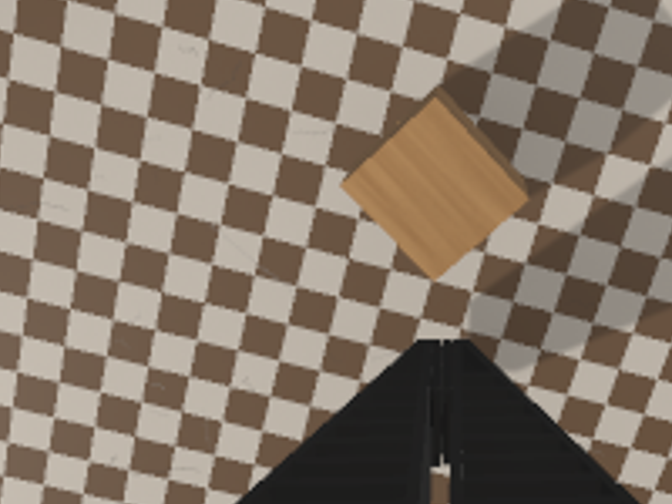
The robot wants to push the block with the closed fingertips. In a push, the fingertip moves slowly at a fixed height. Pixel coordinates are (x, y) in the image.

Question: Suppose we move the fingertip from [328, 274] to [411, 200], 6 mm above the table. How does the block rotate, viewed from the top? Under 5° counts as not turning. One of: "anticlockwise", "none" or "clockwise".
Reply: none
